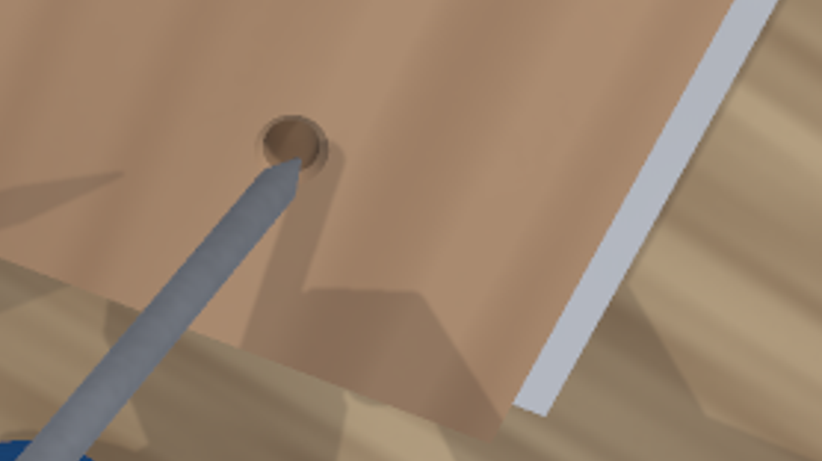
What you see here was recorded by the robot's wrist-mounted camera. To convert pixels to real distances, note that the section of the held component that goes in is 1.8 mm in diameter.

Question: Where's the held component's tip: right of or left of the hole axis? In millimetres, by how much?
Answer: 0.3 mm right

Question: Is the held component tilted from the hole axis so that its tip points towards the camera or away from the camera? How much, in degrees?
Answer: 0°

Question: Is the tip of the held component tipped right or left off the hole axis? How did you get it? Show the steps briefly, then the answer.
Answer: Tip at (298, 160)
20 mm back along its center line: (121, 371)
If it were straight, that would be at (309, 377)
The difference has a component of 188.6 px left
At about 25.66 px/mm, that's 188.6 / 25.66 = 7.3 mm
Its tail end leans asin(7.3 / 20) = 21° that way, so its tip points right
Answer: right

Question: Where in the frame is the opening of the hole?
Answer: (291, 149)

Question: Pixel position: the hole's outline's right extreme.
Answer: (320, 148)

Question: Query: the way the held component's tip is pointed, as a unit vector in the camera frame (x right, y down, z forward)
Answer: [0.37, -0.56, 0.75]

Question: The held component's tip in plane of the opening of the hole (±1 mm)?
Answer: no

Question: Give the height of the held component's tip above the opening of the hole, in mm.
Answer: 5.4

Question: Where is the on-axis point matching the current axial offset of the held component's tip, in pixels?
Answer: (293, 200)

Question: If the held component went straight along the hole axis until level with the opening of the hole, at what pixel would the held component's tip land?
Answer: (295, 110)
